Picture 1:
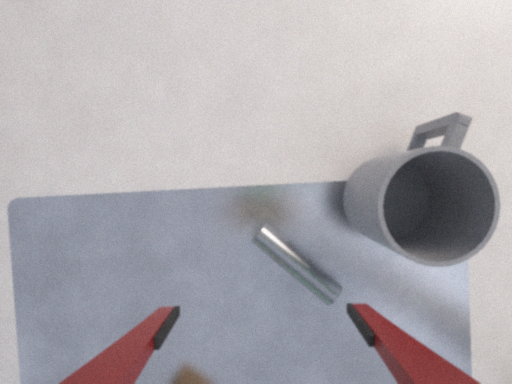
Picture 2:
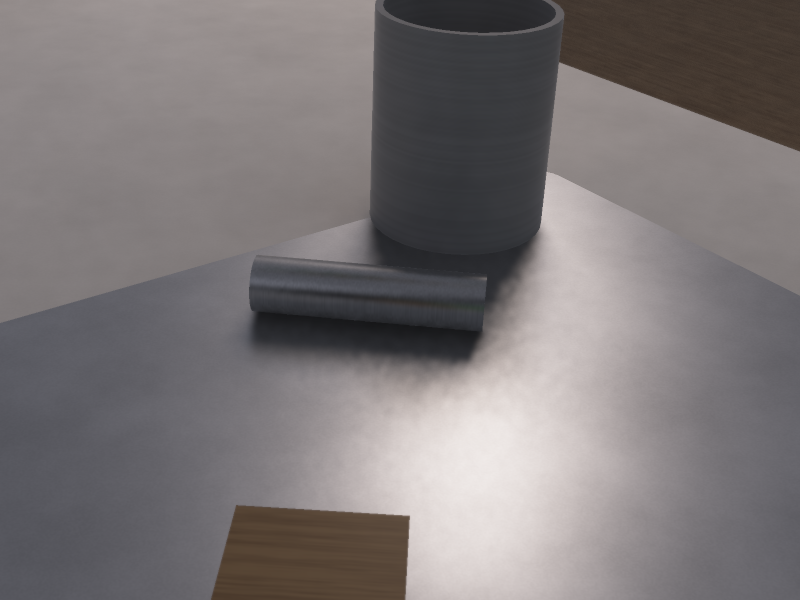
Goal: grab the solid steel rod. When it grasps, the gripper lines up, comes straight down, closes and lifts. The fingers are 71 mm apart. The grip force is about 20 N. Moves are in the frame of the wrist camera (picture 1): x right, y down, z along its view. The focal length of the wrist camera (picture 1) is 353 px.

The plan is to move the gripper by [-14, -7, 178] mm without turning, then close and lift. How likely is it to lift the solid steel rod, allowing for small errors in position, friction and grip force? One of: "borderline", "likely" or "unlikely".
unlikely

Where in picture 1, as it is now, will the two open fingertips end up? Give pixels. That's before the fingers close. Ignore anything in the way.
[205, 238] and [281, 237]

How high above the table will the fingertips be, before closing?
12 mm

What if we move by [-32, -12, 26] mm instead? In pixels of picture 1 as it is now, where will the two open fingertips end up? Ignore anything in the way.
[127, 268] and [268, 266]

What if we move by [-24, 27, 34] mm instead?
[147, 341] and [282, 339]
